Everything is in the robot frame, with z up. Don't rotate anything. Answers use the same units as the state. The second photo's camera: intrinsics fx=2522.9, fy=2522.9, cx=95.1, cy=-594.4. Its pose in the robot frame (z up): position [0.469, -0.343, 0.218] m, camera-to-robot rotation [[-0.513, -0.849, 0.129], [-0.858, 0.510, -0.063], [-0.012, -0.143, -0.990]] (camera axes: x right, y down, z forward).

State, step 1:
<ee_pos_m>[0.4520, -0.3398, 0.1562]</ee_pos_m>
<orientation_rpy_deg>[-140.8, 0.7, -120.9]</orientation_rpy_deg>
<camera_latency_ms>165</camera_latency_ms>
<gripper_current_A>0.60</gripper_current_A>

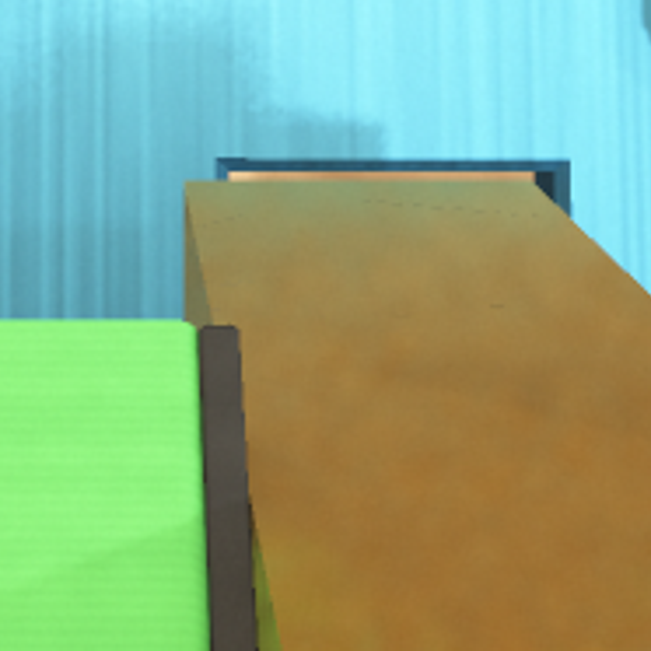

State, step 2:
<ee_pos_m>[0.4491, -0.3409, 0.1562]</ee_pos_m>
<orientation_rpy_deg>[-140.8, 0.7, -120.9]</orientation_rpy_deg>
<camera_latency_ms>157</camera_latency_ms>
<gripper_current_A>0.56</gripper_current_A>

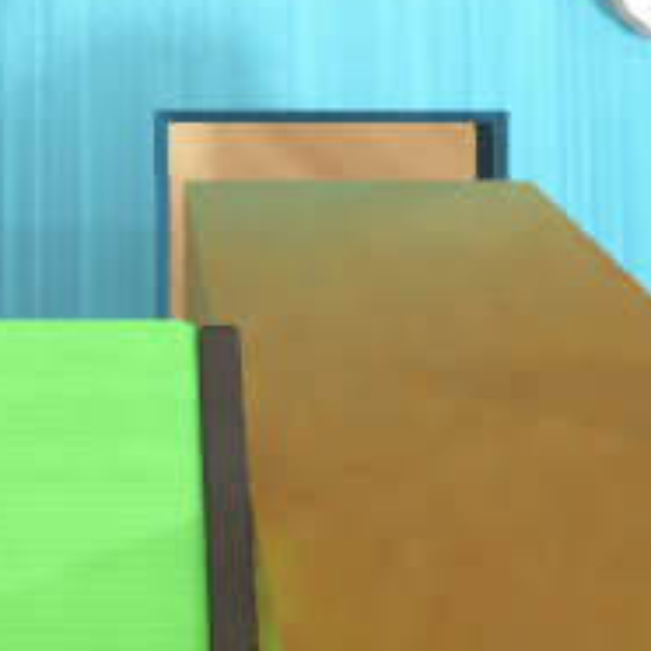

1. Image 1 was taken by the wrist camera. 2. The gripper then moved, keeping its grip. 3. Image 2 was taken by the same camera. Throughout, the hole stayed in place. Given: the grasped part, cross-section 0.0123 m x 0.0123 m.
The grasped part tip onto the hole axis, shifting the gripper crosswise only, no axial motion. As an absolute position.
[0.4491, -0.3409, 0.1562]
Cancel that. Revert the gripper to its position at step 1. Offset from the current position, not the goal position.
[0.0029, 0.0011, 0.0000]
